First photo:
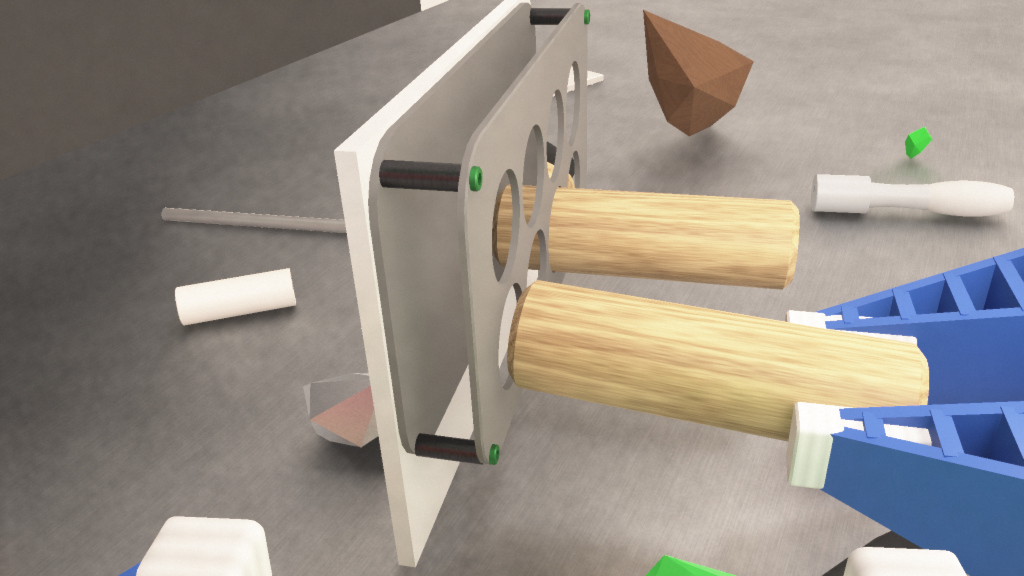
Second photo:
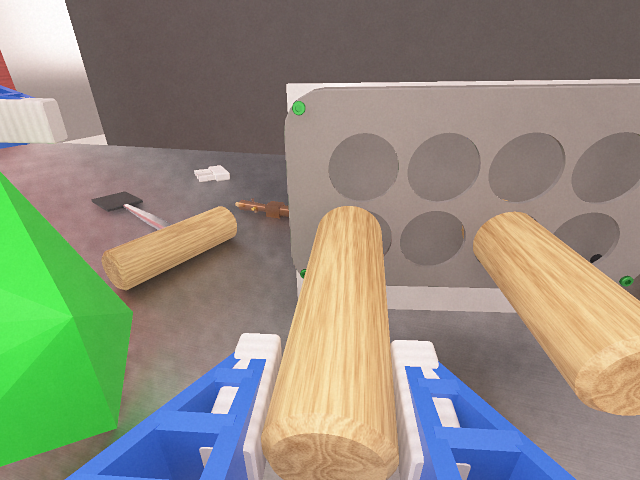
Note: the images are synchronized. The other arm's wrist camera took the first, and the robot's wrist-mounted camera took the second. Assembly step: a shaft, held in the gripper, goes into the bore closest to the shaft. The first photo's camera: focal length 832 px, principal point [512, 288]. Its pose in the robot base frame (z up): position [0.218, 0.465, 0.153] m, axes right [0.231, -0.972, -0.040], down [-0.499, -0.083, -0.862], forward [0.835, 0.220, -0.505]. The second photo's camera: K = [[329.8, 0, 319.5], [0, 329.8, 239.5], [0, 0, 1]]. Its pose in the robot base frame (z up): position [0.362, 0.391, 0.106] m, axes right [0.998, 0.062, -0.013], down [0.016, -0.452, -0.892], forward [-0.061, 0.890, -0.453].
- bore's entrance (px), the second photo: [360, 239]
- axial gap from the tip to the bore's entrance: 3.1 mm
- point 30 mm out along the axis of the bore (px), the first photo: [645, 349]
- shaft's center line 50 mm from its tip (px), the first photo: [754, 375]

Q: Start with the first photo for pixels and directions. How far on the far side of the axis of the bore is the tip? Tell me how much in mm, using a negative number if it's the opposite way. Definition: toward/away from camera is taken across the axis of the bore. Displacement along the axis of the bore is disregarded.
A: -6.1

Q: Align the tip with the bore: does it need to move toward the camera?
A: no
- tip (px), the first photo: [520, 332]
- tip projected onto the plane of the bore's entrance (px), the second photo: [349, 229]
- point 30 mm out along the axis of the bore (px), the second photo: [364, 283]
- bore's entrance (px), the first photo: [511, 336]

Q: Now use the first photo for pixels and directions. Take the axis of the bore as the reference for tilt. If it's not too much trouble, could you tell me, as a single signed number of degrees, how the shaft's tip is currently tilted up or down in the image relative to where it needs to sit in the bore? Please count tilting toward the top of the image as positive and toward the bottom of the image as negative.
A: +4.8°

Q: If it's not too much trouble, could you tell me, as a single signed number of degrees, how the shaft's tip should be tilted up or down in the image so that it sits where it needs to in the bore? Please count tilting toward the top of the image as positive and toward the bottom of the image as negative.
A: -4.8°
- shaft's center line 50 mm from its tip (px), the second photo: [339, 331]
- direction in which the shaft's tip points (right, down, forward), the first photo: [-0.96, -0.16, 0.24]
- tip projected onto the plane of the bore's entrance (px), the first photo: [506, 330]
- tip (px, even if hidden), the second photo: [349, 232]

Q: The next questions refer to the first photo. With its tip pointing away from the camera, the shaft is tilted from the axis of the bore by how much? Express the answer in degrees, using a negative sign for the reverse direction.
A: 1.0

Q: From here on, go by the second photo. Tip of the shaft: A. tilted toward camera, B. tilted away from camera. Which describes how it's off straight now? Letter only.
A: A

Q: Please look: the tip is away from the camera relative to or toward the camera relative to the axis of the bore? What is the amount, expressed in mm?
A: toward, 4.8 mm

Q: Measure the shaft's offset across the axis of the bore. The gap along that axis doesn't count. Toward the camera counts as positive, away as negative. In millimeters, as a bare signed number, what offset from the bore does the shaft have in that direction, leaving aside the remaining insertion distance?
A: 4.8
